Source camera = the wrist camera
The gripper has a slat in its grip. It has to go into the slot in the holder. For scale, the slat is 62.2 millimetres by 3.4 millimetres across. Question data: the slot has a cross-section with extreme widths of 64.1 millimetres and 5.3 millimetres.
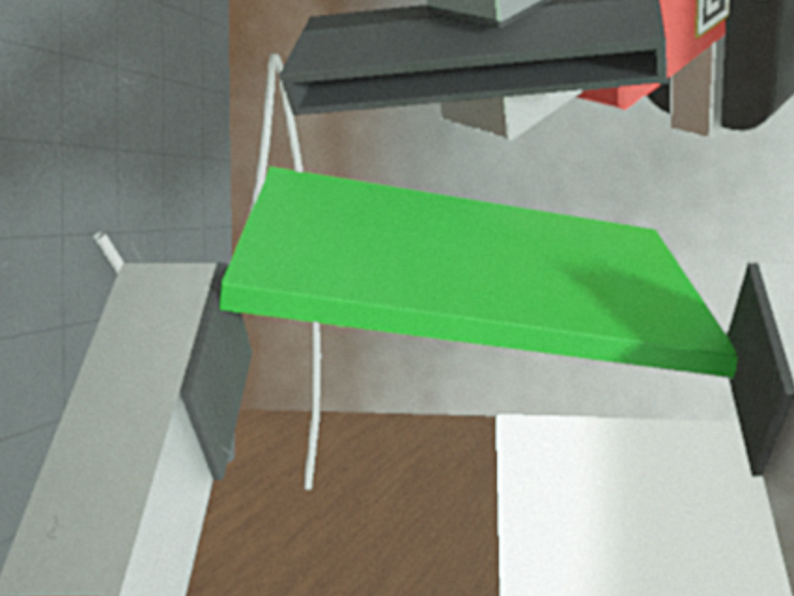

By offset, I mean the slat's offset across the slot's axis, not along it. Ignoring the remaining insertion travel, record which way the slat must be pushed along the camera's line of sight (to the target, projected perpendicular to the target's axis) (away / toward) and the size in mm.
Toward, 9.3 mm

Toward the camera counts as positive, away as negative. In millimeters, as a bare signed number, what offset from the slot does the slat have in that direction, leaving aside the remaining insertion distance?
-9.3

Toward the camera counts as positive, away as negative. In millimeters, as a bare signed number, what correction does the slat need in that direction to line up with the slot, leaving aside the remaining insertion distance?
9.3

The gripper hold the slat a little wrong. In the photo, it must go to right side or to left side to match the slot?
Left side

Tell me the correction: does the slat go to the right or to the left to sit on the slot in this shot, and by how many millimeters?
To the left, 3.2 millimeters

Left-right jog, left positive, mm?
3.2 mm

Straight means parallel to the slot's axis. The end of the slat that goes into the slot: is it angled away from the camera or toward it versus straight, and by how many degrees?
Away from the camera, 18°

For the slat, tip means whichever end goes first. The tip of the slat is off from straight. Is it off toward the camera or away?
away

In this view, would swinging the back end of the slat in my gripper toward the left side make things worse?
No

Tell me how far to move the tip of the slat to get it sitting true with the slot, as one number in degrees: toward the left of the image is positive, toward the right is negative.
-7°

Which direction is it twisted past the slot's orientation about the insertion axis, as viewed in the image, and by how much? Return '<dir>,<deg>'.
clockwise,20

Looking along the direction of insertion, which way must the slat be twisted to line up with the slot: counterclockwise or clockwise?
counterclockwise

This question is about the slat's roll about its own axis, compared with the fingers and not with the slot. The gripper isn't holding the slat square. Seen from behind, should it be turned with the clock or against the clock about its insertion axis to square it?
It should be turned against the clock.

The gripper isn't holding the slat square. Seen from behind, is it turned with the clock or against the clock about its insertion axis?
It's turned with the clock.
